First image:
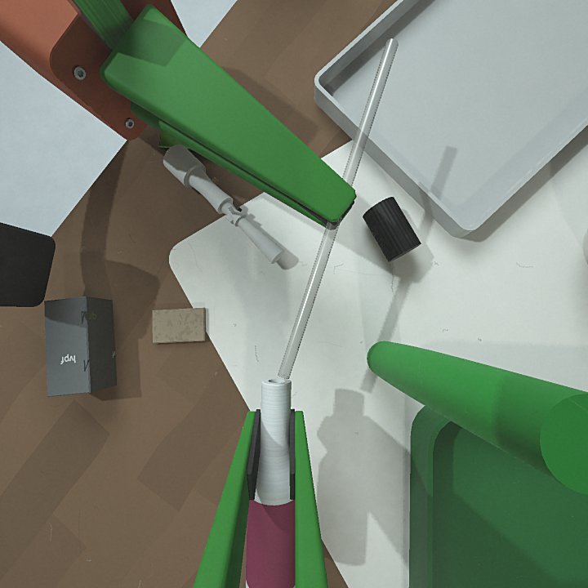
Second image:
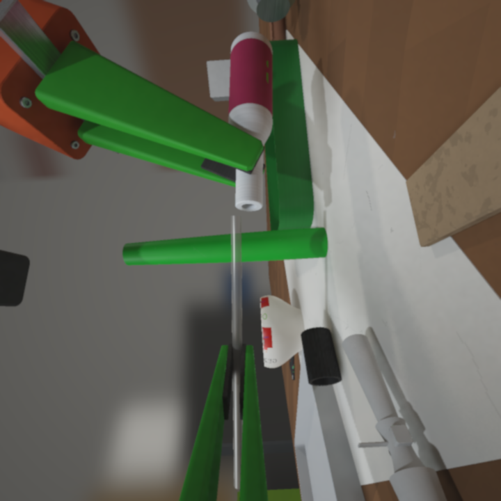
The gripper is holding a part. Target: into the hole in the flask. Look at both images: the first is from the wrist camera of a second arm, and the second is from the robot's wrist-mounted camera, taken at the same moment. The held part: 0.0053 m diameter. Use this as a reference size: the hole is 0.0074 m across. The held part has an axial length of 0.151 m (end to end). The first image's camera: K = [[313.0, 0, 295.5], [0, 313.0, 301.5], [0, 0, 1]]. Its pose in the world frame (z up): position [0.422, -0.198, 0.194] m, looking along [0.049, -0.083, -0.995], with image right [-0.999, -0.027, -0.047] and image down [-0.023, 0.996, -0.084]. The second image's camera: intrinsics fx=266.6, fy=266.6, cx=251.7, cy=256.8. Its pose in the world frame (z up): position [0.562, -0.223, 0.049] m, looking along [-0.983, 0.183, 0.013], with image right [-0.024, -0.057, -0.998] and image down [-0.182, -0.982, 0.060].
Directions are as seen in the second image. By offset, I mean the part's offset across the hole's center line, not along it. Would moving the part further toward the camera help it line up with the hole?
Yes
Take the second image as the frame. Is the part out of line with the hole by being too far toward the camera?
No
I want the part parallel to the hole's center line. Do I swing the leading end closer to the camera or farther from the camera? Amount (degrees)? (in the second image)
farther, 17°
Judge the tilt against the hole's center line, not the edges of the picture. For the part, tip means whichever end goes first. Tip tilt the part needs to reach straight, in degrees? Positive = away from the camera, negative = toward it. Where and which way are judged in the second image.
+17°
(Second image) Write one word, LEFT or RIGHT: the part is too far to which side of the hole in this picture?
LEFT
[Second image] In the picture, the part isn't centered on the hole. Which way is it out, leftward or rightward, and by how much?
Leftward, 6.3 mm
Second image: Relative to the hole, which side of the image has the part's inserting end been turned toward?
Left
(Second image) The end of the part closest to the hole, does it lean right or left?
It leans left.
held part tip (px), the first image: [283, 376]
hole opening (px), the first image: [276, 380]
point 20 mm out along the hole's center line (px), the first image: [277, 336]
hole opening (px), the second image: [248, 206]
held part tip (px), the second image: [236, 215]
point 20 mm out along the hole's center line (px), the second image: [248, 246]
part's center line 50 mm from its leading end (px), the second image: [236, 312]
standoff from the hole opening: 3.6 mm
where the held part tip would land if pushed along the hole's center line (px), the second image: [236, 209]
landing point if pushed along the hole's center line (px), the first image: [283, 384]
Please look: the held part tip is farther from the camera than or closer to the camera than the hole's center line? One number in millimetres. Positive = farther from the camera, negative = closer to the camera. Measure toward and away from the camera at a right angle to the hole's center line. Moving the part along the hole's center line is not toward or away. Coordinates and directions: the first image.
-6.9
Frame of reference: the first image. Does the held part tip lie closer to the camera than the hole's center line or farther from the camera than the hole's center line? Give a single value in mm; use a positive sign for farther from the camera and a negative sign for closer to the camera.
-6.9
